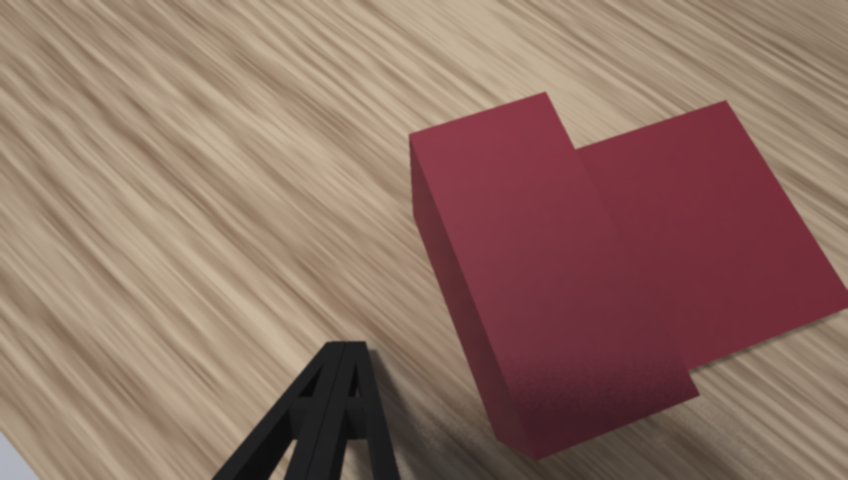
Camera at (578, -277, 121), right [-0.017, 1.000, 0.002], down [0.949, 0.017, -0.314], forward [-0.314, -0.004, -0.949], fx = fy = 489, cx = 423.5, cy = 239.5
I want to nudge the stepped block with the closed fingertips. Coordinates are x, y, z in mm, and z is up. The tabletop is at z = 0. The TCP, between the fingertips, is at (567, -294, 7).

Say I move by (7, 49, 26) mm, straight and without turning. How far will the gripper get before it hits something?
About 27 mm
